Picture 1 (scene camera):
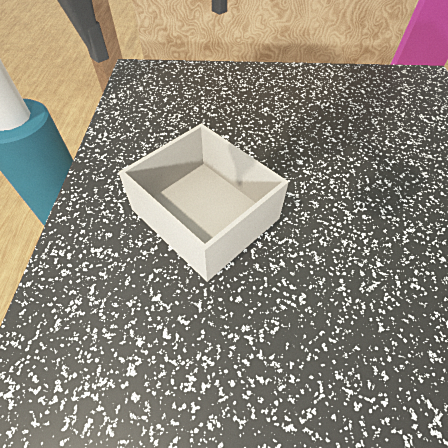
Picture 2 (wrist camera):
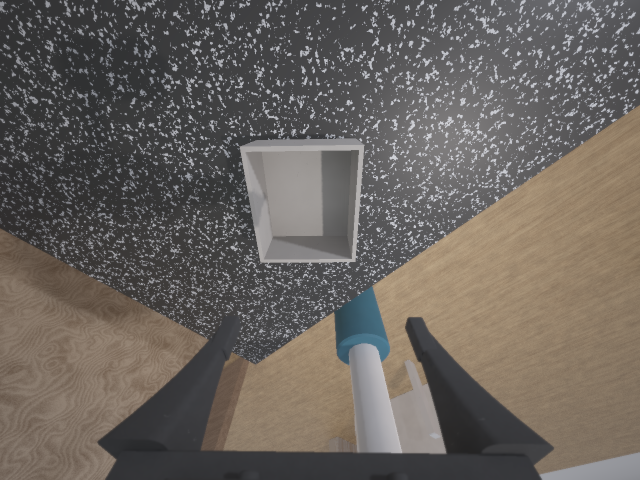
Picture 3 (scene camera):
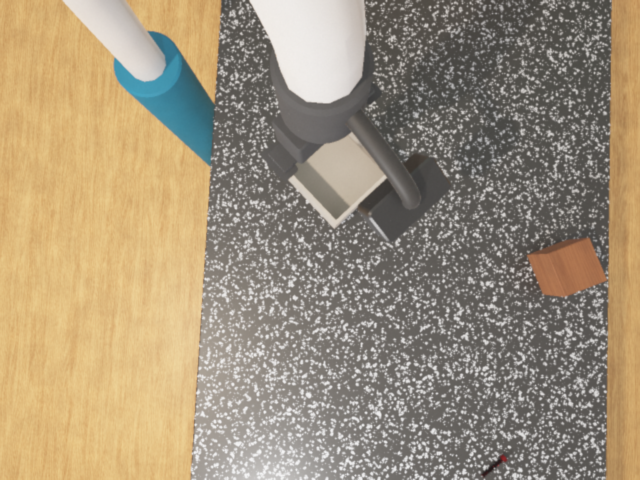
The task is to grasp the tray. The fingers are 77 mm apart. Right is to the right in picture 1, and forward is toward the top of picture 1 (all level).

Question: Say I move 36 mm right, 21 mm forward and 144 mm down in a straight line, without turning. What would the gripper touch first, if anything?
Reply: Nothing
